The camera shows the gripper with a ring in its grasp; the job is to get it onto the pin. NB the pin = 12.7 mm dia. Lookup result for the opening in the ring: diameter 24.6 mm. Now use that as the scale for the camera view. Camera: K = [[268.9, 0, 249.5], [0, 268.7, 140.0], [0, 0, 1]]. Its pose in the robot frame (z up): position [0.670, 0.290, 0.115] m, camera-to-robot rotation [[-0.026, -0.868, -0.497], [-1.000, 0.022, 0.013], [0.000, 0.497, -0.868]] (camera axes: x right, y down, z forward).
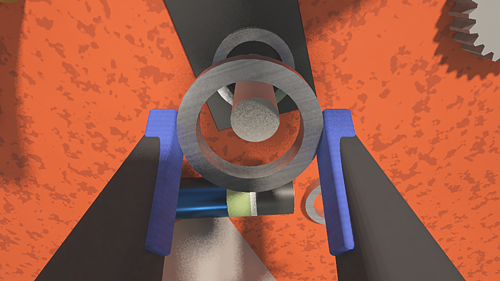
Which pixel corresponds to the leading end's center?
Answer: (250, 124)
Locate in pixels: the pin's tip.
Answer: (255, 120)
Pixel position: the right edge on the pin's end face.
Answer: (279, 120)
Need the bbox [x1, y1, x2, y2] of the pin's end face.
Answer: [230, 97, 279, 141]
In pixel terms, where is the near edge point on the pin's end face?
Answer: (254, 97)
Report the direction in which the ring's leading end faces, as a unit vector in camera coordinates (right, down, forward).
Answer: [0.00, -0.46, 0.89]
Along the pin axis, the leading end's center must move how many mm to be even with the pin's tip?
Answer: 3.4 mm
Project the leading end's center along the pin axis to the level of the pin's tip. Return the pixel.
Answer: (250, 118)
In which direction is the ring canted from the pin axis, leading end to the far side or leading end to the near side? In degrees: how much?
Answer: 3 degrees to the far side
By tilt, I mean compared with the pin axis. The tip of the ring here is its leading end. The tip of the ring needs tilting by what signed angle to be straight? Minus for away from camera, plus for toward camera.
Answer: +3°
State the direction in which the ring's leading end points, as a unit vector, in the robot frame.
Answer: [-0.04, 0.00, -1.00]
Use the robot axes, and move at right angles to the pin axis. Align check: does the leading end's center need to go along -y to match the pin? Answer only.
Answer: Yes
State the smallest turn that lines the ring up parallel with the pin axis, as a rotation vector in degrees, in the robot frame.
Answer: [0, -3, 0]
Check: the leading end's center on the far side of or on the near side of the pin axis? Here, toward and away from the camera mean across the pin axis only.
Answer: Near side
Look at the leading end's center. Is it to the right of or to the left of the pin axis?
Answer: Left
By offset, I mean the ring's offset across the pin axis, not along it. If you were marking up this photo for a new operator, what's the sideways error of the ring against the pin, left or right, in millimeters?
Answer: Left, 1.3 mm
